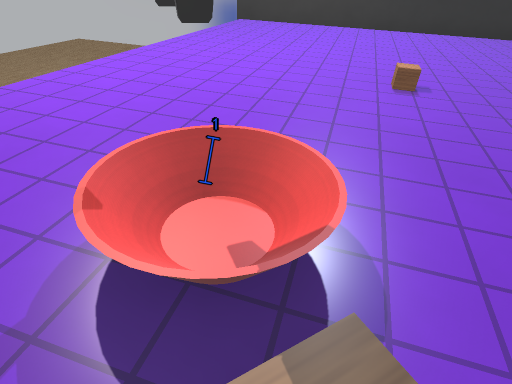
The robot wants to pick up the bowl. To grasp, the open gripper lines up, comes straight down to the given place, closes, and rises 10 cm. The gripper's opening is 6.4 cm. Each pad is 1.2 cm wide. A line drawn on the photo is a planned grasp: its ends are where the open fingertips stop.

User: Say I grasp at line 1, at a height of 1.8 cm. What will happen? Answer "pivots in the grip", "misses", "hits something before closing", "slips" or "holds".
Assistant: pivots in the grip
